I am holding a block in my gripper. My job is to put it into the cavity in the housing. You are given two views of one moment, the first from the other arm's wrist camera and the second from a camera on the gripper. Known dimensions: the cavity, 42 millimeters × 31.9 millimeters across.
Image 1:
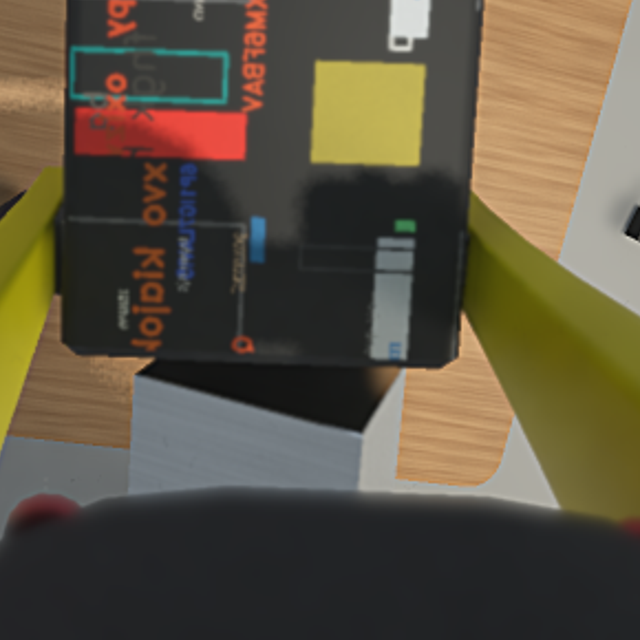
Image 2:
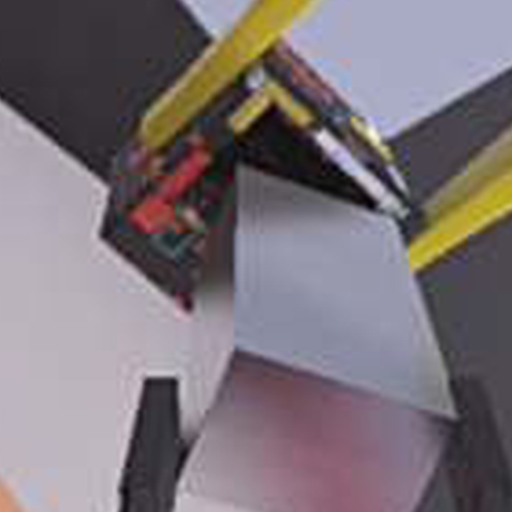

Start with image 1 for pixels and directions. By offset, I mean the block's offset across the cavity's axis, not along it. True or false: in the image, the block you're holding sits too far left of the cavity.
False
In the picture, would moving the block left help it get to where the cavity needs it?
Yes
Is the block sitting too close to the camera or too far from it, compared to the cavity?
Too far
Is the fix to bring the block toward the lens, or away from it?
Toward the lens, 2.3 mm.
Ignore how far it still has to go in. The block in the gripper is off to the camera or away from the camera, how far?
Away from the camera, 2.3 mm.
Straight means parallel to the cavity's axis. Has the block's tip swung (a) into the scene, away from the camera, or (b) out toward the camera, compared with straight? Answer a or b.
b
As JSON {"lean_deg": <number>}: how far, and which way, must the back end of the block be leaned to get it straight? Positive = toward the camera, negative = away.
{"lean_deg": 2}
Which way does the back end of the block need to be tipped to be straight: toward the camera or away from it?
The back end needs to be tipped toward the camera.
